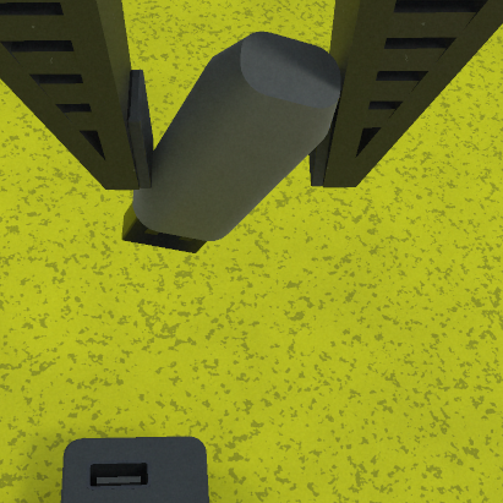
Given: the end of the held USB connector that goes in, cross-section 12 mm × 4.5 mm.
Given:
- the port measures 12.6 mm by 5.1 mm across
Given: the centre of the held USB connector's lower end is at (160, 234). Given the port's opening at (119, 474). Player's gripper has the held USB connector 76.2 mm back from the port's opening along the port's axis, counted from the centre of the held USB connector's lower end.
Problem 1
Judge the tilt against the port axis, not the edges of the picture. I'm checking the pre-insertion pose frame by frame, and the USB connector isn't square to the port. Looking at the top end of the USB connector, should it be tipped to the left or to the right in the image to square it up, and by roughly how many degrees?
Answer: To the left, about 13.6°
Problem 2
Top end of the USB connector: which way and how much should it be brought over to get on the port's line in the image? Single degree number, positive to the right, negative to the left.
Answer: -13.6°
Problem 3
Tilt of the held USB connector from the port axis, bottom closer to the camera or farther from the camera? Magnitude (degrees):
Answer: 17.1° farther
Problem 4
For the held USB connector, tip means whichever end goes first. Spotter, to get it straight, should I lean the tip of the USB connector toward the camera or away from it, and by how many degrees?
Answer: Toward the camera, 17.1°
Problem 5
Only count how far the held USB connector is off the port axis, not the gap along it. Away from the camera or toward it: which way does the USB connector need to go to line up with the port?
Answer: toward
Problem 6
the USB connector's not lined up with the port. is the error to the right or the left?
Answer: to the right
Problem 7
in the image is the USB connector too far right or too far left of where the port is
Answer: too far right
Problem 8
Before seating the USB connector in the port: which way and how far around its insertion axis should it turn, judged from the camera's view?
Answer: counterclockwise 3.1°
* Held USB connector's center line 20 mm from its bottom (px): (201, 182)
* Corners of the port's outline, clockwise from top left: (90, 464), (147, 462), (147, 484), (89, 486)
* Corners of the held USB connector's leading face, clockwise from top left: (123, 213), (198, 227), (196, 254), (120, 240)
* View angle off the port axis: 22.6°
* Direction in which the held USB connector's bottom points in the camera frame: [-0.37, 0.33, 0.87]
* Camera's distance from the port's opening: 19.0 cm
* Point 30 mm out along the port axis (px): (121, 412)
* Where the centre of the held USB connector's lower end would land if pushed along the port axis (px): (142, 444)
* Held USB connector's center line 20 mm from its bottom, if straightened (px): (168, 141)
